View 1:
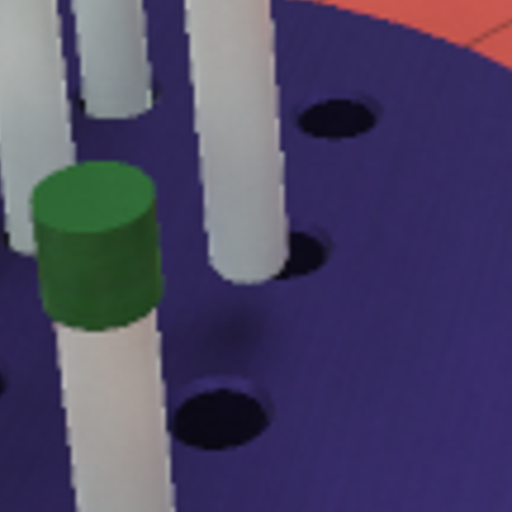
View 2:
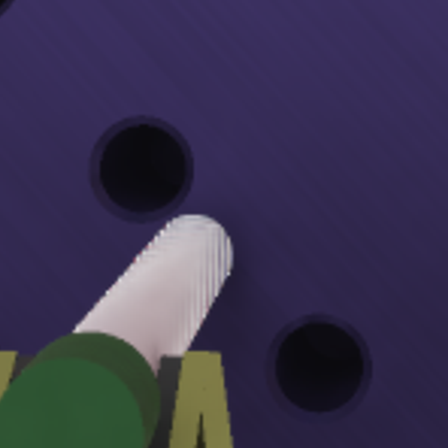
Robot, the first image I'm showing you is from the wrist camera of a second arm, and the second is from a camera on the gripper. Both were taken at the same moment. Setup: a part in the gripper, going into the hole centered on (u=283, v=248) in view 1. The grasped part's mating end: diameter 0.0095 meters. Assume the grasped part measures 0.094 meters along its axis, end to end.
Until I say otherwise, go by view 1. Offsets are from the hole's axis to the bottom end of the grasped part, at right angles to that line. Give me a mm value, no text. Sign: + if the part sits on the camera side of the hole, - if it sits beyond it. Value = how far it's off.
11.2
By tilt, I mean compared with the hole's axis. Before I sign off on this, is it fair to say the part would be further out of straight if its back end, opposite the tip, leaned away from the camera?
No
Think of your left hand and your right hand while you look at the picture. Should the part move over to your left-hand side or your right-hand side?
It should move over to the right-hand side.
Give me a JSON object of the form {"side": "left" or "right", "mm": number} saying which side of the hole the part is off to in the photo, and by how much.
{"side": "left", "mm": 4.3}
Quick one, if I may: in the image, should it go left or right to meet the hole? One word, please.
right
